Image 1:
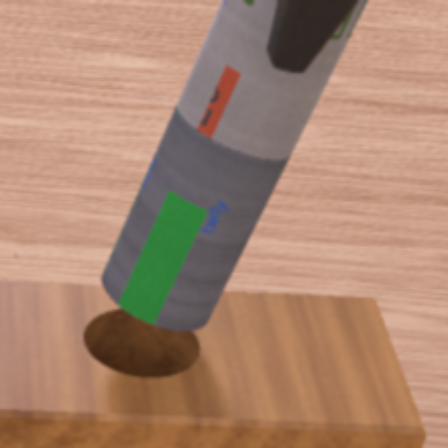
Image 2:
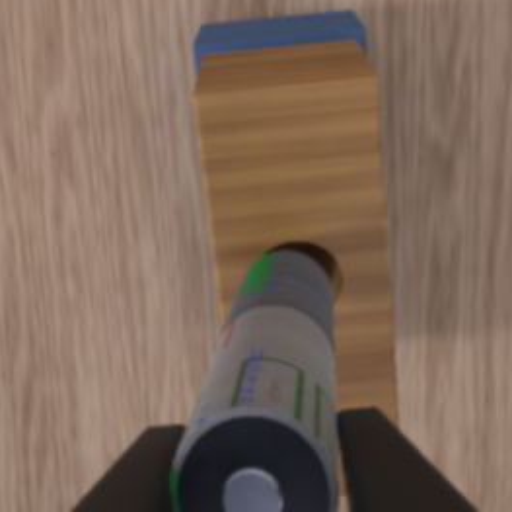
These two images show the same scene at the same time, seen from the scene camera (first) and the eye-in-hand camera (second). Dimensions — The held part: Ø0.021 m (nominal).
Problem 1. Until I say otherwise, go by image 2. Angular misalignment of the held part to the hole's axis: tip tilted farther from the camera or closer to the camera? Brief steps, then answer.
Tip at (286, 297)
50 mm back along its center line: (266, 411)
If it were straight, that would be at (298, 490)
The difference has a component of 71.4 px closer to the camera
At about 5.5 px/mm, that's 71.4 / 5.5 = 13.0 mm
Its rear end leans asin(13.0 / 50) = 15° that way, so its tip points farther from the camera
Answer: Farther

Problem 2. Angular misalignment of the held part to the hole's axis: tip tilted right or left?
Right

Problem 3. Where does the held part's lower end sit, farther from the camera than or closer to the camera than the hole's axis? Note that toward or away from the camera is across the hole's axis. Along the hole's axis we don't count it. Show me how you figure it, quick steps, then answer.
Image 2: tip at (286, 297), hole at (297, 282)
Image 1: tip at (154, 299), hole at (141, 341)
Let g be the gap along the axis, d the offset away from image 2's camera, and s the offset to the right in image 2
s ≈ -2.8 mm
In image 2 it looks 2.9 mm out along the axis: 0.54 g + 0.84 d + 0.01 s = 2.9
In image 1 it looks 8.0 mm out along the axis: 0.81 g - 0.1 d - 0.57 s = 8.0
Solving: g = 7.7 mm, d = -1.5 mm
Answer: Closer

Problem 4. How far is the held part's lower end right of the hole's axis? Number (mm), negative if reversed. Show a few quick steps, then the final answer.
Tip at (286, 297), hole at (297, 282)
Gap along the axis ≈ 7.7 mm
Pushed straight in, it lands at (284, 277)
Its miss has a component of 11.8 px left
Scale that way ≈ 4.26 px/mm
Offset = 11.8 / 4.26 = 2.8 mm
Answer: -2.8
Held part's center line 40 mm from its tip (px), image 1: (248, 98)
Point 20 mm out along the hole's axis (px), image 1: (157, 248)
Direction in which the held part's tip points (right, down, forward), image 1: [-0.32, 0.76, 0.56]
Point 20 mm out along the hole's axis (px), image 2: (302, 337)
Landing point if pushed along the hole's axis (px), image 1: (148, 333)

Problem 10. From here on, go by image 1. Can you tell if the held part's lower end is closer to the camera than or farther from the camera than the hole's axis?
Farther

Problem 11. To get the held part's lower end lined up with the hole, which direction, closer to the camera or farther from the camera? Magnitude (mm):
Closer, 3.0 mm
